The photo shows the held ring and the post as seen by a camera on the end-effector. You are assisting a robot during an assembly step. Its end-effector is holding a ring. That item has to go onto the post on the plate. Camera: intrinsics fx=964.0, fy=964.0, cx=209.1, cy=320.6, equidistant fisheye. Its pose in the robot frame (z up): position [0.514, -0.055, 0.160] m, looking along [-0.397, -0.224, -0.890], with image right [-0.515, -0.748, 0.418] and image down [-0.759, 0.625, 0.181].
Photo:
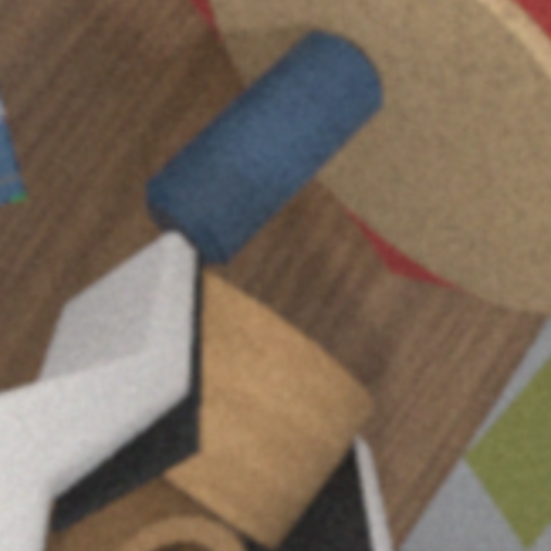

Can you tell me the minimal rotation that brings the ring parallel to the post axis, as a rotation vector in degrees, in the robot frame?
[0, 0, -9]
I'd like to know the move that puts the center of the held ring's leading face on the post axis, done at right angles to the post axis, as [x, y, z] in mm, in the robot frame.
[10.7, 1.1, -22.0]
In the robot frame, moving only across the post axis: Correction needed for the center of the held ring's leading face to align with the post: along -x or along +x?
+x
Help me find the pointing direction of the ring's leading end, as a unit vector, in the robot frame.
[0.26, -0.97, 0.00]
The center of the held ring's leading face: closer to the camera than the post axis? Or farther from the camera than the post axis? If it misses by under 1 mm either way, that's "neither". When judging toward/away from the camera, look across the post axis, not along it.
closer
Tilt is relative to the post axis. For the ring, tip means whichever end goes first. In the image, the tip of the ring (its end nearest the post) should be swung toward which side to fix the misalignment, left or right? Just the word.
right
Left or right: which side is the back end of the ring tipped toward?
Right
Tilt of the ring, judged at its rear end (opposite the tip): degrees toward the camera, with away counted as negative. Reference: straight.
-3.7°
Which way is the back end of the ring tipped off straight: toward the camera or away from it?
The back end is tipped away from the camera.
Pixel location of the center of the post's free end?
[175, 233]
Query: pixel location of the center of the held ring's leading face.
[276, 338]
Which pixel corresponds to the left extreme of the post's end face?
[144, 202]
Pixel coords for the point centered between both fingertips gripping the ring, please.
[225, 384]
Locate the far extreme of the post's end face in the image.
[171, 242]
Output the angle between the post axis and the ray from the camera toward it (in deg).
77.3°
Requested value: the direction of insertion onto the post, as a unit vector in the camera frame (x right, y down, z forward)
[0.69, -0.70, 0.18]
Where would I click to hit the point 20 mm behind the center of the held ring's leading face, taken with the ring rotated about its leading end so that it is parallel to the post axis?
[161, 457]
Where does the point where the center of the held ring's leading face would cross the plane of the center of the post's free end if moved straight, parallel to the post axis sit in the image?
[298, 315]
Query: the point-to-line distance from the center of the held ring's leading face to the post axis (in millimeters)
24.5 mm
